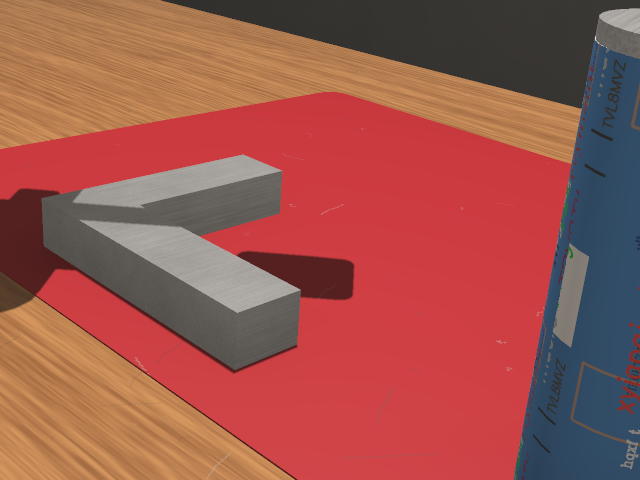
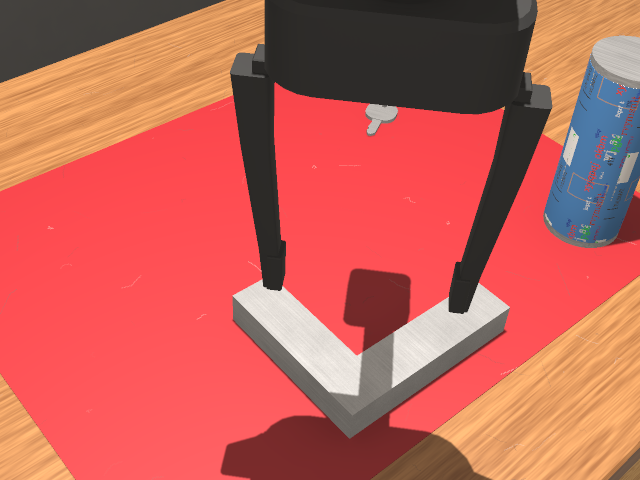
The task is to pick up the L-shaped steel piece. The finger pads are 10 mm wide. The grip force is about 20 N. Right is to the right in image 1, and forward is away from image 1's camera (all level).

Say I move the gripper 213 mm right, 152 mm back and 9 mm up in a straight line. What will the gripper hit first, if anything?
The can
